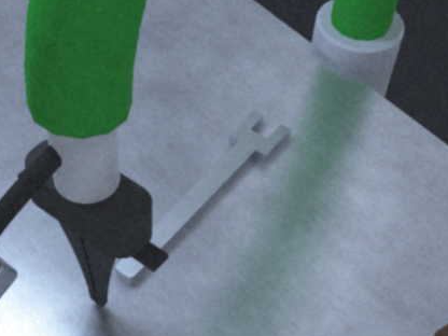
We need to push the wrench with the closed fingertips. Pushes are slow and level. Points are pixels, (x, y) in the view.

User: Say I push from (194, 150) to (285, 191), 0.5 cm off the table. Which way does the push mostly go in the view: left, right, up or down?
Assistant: right

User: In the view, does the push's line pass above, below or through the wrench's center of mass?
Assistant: Above it

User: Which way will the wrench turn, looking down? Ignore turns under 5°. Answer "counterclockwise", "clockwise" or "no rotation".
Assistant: clockwise
